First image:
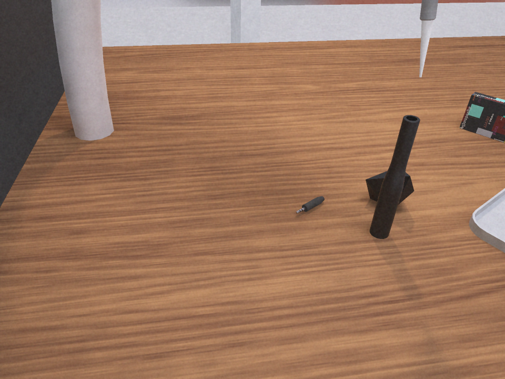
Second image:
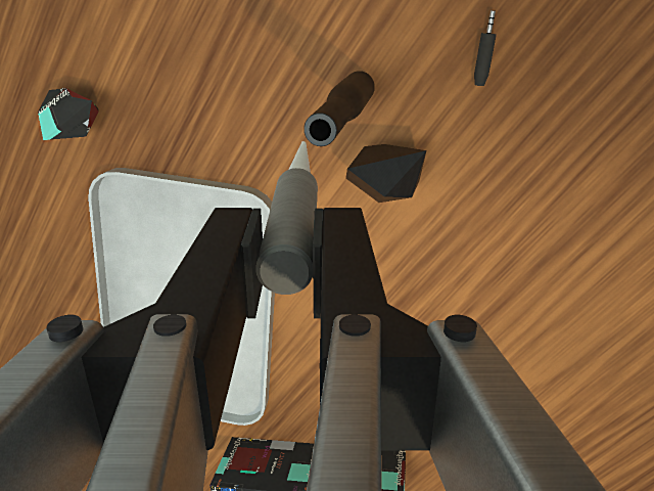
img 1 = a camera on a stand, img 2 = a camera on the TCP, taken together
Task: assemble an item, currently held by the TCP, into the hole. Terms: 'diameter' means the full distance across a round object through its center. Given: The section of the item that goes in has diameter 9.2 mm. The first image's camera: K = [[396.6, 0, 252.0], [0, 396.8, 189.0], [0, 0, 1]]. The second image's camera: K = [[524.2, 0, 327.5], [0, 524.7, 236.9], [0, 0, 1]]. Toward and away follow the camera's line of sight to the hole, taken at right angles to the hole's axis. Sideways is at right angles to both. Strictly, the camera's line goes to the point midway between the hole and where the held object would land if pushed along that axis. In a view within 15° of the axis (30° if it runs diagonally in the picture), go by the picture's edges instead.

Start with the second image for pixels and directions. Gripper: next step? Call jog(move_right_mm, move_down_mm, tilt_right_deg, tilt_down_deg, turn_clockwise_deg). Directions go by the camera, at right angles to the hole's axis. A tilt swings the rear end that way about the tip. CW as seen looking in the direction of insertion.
jog(-1.5, 3.3, -10, -3, 0)
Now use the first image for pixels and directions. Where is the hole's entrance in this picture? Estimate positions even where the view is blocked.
(411, 118)
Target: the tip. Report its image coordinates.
(420, 77)
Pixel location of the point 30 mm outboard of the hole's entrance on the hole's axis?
(420, 88)
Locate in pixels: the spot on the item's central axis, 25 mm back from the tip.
(424, 47)
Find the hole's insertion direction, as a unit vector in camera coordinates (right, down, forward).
[-0.02, 0.80, 0.60]
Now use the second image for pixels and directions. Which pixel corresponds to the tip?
(303, 143)
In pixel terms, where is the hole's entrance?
(320, 130)
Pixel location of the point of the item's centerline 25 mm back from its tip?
(300, 164)
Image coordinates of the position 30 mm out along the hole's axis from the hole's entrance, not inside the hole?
(306, 145)
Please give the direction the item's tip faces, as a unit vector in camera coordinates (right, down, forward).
[0.00, -0.44, 0.90]
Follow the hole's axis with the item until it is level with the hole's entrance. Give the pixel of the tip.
(323, 122)
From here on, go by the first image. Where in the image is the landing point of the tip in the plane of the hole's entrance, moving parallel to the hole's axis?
(408, 118)
